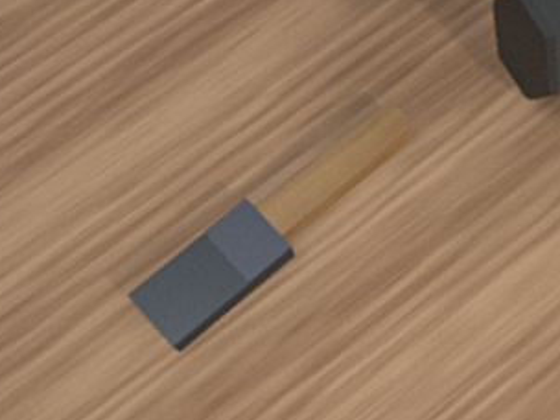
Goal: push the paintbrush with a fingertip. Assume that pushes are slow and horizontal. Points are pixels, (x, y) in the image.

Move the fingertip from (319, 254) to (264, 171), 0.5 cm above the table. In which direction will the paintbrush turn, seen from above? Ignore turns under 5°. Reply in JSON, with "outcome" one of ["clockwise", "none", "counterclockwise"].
{"outcome": "counterclockwise"}
